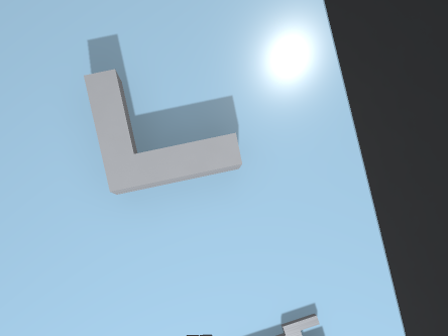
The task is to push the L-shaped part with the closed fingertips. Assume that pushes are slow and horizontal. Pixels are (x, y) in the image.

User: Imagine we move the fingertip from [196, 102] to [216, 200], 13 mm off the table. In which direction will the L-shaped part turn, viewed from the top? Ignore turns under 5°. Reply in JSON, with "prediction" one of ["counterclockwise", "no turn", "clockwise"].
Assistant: {"prediction": "clockwise"}
